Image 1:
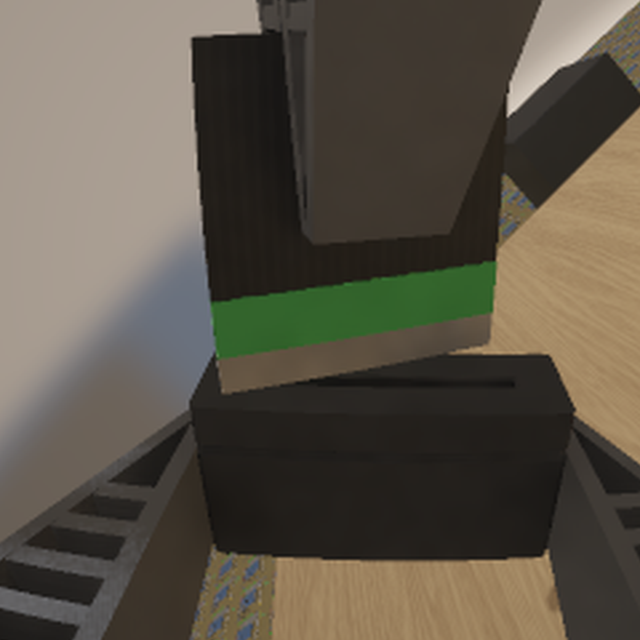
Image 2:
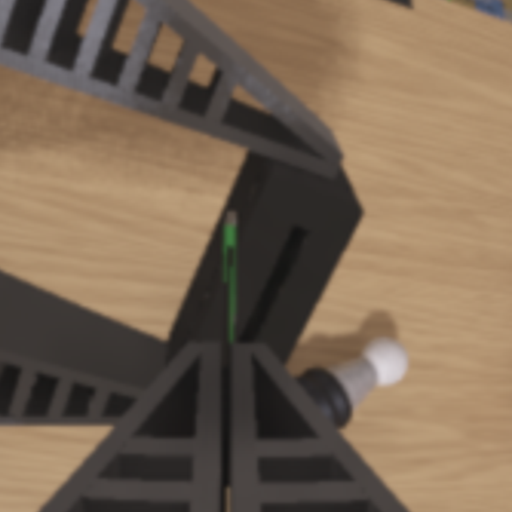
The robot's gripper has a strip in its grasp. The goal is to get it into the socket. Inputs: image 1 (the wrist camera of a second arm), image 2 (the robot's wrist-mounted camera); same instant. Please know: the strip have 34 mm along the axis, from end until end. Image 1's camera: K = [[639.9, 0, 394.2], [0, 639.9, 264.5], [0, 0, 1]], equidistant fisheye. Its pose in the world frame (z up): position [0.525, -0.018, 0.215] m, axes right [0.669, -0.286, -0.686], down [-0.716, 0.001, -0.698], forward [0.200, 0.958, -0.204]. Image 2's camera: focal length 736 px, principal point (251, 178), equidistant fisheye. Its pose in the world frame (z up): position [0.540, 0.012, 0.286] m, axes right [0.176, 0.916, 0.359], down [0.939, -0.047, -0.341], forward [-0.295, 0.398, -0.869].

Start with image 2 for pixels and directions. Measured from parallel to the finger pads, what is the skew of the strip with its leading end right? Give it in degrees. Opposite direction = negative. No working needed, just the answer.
1
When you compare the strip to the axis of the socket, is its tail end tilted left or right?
left
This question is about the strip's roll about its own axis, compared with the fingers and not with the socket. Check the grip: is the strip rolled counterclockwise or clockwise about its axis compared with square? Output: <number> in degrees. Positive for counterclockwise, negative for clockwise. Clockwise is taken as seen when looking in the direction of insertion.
0
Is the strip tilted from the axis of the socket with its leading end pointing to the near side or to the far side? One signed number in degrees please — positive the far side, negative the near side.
1
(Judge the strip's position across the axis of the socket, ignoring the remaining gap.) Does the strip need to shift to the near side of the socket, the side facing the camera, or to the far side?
far
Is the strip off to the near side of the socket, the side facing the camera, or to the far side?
near
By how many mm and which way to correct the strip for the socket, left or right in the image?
3.5 mm right
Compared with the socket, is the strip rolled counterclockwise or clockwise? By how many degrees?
21 deg counterclockwise
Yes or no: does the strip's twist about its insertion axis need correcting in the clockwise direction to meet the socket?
Yes
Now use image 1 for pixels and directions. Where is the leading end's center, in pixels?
(362, 366)
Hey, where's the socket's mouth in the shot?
(382, 381)
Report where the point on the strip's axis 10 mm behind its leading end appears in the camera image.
(362, 279)
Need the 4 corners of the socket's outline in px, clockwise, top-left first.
(252, 372), (513, 377), (516, 386), (248, 382)
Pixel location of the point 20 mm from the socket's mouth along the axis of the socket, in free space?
(385, 211)
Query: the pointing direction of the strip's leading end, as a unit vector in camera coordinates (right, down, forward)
[-0.02, 0.92, 0.39]
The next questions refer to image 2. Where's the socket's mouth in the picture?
(256, 321)
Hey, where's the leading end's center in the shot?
(229, 316)
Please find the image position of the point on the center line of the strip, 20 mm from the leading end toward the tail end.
(226, 409)
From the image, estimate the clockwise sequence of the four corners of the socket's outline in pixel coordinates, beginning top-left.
(294, 226), (308, 231), (223, 404), (209, 400)
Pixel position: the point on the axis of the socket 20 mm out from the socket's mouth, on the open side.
(266, 411)
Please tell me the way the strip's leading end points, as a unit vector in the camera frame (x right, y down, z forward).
[-0.01, -0.33, 0.94]
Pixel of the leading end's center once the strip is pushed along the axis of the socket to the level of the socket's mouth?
(228, 298)
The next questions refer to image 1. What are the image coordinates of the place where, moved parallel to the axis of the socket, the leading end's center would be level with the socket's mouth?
(362, 404)
